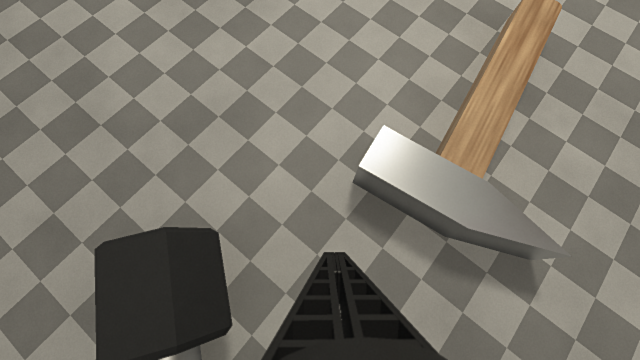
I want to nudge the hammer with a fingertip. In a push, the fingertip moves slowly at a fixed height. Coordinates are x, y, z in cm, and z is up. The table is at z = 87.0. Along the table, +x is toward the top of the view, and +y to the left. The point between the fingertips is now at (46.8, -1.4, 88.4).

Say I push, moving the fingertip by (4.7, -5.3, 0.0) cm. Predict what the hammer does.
It slides, and turns clockwise by about 15° (seen from above).

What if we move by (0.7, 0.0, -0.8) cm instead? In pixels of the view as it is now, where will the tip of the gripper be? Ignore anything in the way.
(332, 253)

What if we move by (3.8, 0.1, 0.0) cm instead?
(331, 193)

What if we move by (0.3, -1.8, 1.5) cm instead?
(376, 258)

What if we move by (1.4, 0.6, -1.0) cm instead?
(321, 239)

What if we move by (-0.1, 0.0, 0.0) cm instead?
(334, 269)
